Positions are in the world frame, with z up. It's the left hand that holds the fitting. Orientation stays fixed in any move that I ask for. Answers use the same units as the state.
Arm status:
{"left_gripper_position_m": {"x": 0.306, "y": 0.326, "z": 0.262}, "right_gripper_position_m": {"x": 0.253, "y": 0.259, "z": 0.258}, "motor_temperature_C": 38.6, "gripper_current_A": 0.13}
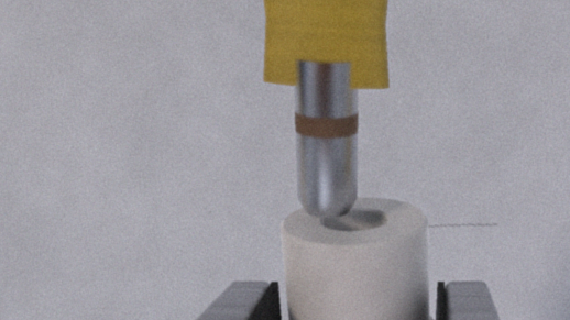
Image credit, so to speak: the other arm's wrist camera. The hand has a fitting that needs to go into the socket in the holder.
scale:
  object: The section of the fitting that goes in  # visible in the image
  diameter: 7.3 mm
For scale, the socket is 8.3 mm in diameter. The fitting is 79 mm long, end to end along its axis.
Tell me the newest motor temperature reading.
38.6 C
